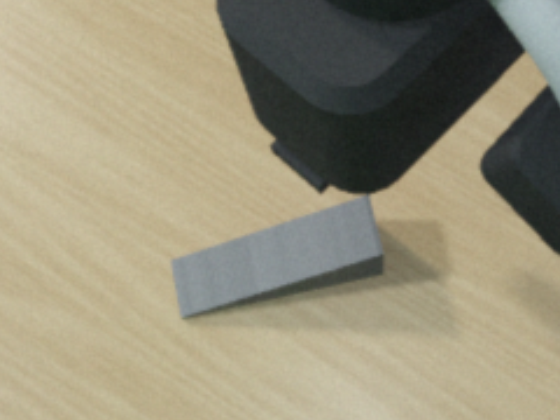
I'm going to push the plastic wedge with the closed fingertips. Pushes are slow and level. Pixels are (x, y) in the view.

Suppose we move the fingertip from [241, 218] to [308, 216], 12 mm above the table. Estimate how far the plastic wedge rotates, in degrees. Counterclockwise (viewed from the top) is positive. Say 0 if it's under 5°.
0
